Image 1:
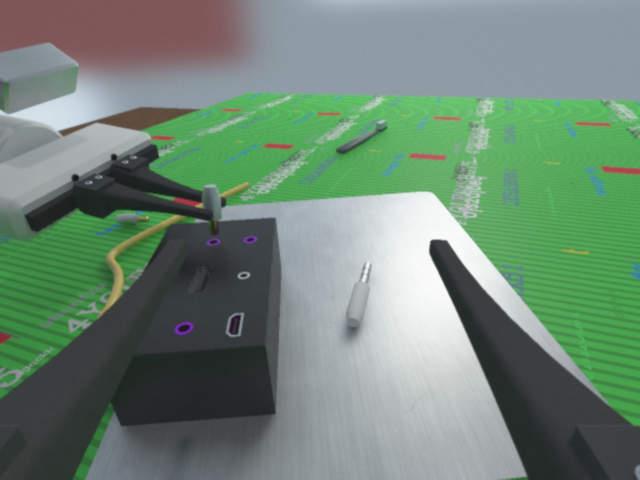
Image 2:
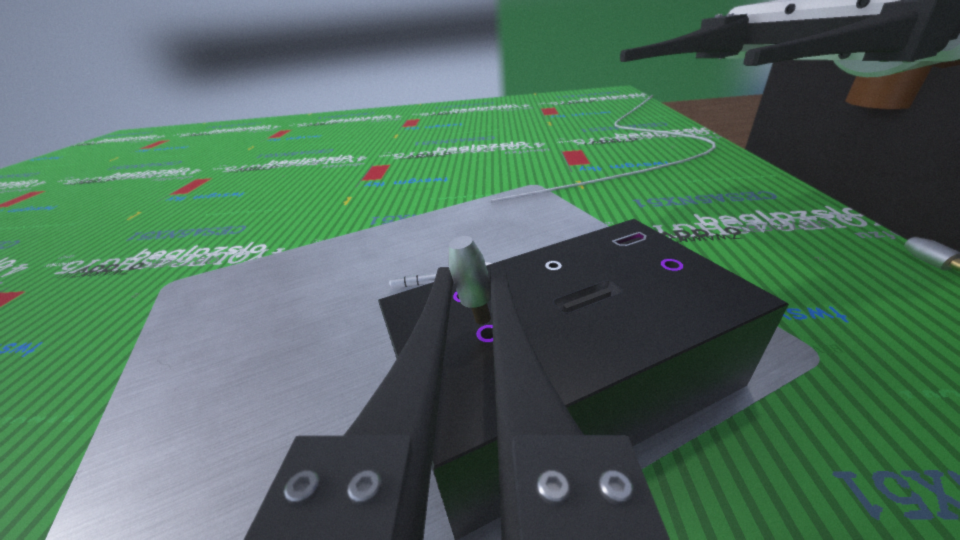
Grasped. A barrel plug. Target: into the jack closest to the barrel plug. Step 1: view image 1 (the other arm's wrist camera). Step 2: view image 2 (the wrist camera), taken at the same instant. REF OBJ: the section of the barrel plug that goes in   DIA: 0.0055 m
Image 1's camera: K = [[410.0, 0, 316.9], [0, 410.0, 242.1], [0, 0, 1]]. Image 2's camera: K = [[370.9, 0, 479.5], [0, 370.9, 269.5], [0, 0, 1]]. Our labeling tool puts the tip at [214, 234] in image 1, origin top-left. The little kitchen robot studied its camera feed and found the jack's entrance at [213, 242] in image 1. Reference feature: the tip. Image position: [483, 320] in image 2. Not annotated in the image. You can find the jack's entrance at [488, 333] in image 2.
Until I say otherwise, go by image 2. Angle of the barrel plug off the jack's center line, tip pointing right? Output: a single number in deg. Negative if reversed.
+8
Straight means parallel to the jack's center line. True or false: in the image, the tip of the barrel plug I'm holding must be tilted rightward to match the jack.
False
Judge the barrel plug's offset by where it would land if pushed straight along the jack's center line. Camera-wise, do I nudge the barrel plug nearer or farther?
nearer
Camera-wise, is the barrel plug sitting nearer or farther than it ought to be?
farther
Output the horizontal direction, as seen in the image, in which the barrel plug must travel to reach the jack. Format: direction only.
right
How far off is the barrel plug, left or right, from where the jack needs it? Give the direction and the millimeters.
1.2 mm left
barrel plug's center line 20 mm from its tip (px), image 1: [211, 204]
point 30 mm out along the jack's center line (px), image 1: [205, 199]
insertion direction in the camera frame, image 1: [0.05, 0.87, 0.49]
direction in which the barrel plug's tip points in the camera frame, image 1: [-0.01, 0.93, 0.38]
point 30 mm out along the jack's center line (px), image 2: [481, 262]
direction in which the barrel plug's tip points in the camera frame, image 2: [0.22, 0.80, 0.56]
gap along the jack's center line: 5.1 mm
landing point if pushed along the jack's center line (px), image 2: [484, 331]
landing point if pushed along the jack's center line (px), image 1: [216, 241]
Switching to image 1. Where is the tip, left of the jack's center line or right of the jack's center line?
right
